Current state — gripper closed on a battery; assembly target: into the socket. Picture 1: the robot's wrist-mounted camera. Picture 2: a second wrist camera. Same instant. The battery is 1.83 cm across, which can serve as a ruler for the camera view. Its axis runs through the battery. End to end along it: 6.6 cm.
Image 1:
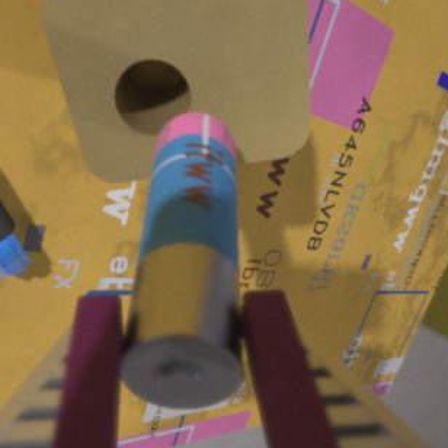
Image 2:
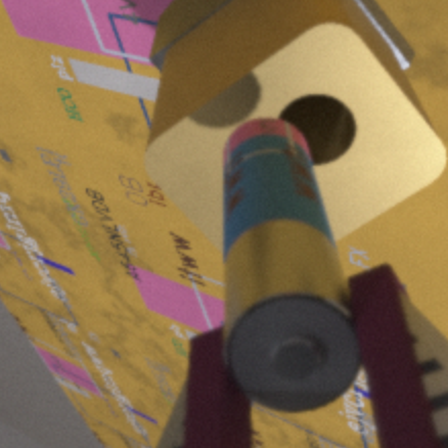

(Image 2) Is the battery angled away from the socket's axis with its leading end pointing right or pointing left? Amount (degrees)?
2° left

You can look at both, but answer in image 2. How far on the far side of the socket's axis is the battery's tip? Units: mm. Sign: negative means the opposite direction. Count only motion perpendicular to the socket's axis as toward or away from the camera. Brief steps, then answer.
Image 2: leading end at (265, 156), socket at (315, 130)
Image 1: leading end at (195, 148), socket at (153, 99)
Let g be the gap along the axis, d the offset away from image 2's camera, and s the offset to the right in image 2
s ≈ -11.8 mm
In image 2 it looks 3.4 mm out along the axis: 0.49 g + 0.87 d + 0.06 s = 3.4
In image 1 it looks 9.9 mm out along the axis: 0.32 g - 0.92 d - 0.21 s = 9.9
Solving: g = 14.0 mm, d = -3.2 mm
=> -3.2

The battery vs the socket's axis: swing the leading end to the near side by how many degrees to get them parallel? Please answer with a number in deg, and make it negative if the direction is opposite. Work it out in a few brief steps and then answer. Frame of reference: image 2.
If it were straight, the battery would be seen about 31° from end-on
It's seen about 23° from end-on
Its rear end leans 31 - 23 = 8° to the near side, so its leading end points to the far side
=> 8
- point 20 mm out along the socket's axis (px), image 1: (150, 130)
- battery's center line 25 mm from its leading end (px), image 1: (191, 212)
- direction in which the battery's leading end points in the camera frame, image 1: [0.03, -0.69, 0.73]
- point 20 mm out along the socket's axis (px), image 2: (325, 177)
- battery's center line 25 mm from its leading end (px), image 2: (273, 211)
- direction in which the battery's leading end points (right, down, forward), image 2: [0.02, -0.24, 0.97]
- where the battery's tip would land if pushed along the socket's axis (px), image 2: (262, 125)
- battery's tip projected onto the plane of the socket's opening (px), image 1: (193, 125)
